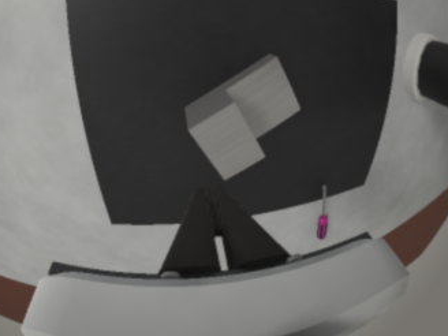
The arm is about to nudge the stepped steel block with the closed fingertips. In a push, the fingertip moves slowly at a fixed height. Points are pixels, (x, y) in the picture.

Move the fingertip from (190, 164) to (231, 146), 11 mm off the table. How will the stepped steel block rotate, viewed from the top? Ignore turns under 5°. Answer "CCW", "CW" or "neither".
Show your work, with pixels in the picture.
In the picture, it goes mostly right.
The center of mass is at (237, 120).
The push's line passes below the center of mass.
Pushing right, below the center of mass, turns it counterclockwise.
Answer: CCW
